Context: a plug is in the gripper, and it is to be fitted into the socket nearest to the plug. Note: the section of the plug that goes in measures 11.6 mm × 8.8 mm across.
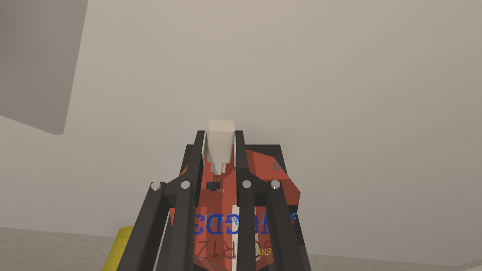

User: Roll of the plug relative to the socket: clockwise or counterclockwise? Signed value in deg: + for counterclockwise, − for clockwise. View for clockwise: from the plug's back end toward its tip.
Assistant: 1
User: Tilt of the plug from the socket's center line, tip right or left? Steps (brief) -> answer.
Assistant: Tip at (217, 169)
30 mm back along its center line: (220, 143)
If it were straight, that would be at (215, 143)
The difference has a component of 4.4 px right
At about 1.4 px/mm, that's 4.4 / 1.4 = 3.1 mm
Its back end leans asin(3.1 / 30) = 6° that way, so its tip points left
Answer: Left
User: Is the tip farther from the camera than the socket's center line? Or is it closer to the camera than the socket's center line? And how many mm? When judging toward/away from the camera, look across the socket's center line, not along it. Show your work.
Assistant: Tip at (217, 169), socket at (213, 185)
Gap along the axis ≈ 16.1 mm
Pushed straight in, it lands at (218, 181)
Its miss has a component of 3.2 px farther from the camera
Scale that way ≈ 0.96 px/mm
Offset = 3.2 / 0.96 = 3.3 mm
Answer: Farther, 3.3 mm
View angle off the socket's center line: 35 degrees
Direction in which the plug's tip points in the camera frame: [-0.13, 0.74, 0.66]
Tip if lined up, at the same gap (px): (212, 173)
